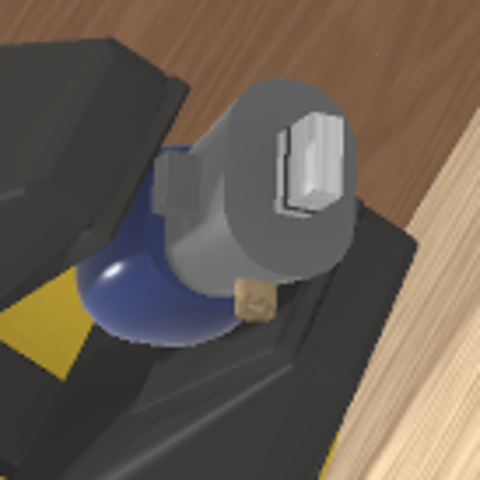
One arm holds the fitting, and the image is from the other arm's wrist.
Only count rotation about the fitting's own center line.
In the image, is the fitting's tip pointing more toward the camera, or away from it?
Toward
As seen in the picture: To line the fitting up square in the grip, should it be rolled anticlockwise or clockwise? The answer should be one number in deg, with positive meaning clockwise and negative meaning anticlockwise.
+23
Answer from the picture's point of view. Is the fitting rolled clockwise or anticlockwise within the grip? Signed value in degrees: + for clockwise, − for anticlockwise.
-23
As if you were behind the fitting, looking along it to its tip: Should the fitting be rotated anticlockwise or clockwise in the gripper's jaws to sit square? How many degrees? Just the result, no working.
23 deg anticlockwise
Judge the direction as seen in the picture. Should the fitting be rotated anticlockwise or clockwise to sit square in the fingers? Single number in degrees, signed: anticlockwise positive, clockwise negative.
-23
